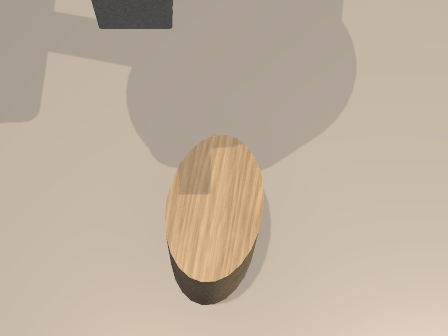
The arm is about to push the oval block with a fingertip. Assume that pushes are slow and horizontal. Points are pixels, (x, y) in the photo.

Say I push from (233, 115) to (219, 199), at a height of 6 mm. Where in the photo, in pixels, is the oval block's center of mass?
(214, 222)

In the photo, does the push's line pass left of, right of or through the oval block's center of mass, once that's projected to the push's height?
Through it

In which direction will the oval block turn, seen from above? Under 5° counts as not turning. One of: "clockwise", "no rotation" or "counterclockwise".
no rotation
